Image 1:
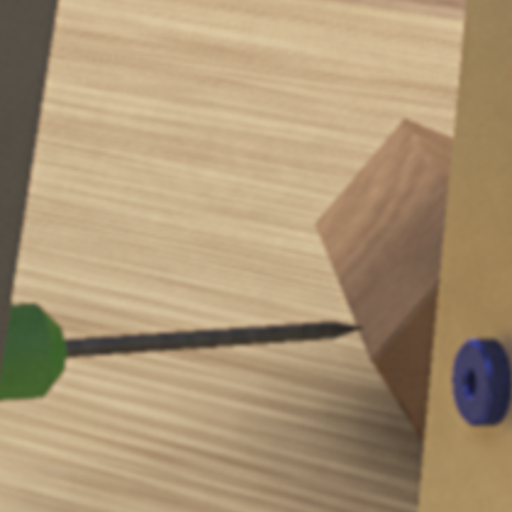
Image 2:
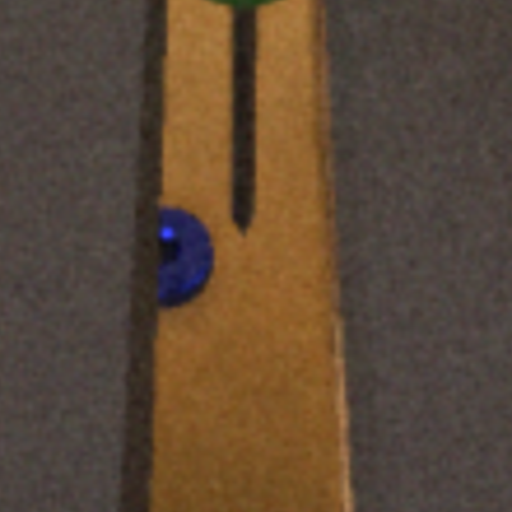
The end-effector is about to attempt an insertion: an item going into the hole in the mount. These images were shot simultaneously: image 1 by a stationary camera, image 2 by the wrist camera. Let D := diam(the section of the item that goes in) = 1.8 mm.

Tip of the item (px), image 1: [361, 328]
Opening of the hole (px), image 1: [469, 382]
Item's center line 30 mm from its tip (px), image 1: [57, 349]
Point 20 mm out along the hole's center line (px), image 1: [273, 390]
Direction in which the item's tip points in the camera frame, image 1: [0.92, -0.10, 0.38]
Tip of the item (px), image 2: [242, 234]
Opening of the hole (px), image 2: [162, 247]
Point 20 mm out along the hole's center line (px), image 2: [149, 109]
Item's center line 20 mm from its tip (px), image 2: [243, 72]
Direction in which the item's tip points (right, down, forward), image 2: [0.00, 0.72, 0.69]
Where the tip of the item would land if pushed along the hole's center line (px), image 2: [243, 289]
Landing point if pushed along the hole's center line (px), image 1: [442, 325]

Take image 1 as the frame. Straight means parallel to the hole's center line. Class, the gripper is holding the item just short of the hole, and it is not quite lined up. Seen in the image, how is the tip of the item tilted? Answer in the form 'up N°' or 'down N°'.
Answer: up 2°

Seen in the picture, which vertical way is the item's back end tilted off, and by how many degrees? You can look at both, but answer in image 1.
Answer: Down, 2°

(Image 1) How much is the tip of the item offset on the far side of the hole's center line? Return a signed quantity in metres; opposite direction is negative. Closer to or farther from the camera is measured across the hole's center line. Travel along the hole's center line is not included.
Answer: 0.0054

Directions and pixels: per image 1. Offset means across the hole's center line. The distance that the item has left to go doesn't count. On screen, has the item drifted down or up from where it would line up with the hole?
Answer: Up
